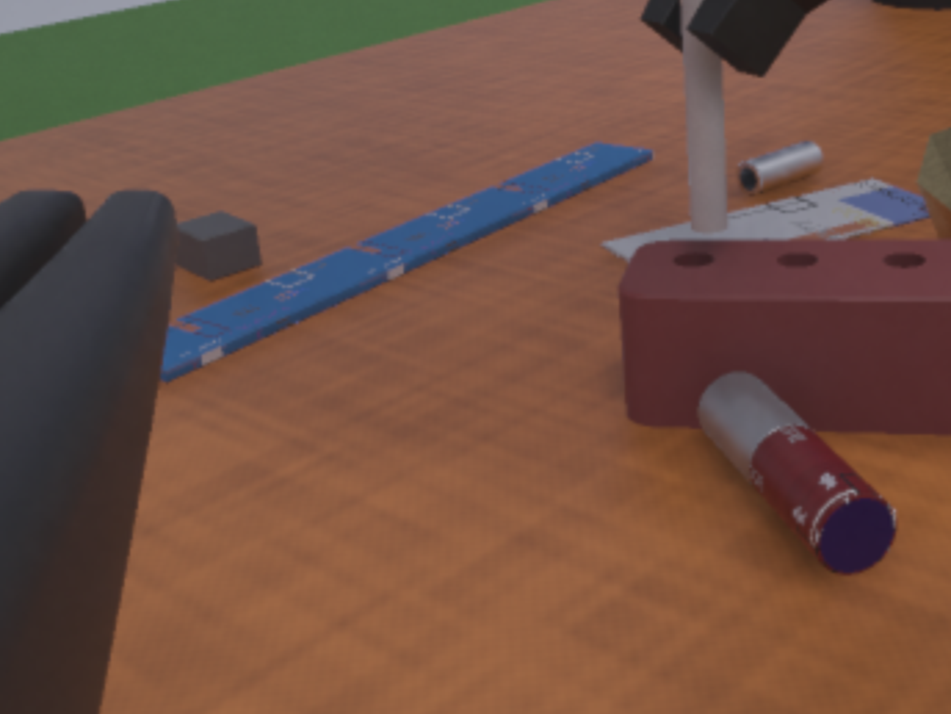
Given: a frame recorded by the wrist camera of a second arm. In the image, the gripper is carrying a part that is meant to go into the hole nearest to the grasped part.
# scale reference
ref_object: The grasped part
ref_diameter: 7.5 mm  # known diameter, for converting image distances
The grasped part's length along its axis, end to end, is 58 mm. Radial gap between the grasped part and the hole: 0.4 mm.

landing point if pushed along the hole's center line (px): (710, 254)
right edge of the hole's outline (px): (714, 258)

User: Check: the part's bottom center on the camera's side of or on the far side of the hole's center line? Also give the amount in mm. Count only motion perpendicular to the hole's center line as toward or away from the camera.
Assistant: far side, 3 mm
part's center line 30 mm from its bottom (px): (703, 81)
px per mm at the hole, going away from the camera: 1.7

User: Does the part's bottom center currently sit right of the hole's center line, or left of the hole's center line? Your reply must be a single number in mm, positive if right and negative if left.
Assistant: 3
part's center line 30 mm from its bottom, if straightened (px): (703, 81)
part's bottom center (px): (709, 227)
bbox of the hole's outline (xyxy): [673, 252, 714, 266]
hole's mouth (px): (693, 259)
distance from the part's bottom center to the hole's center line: 4 mm
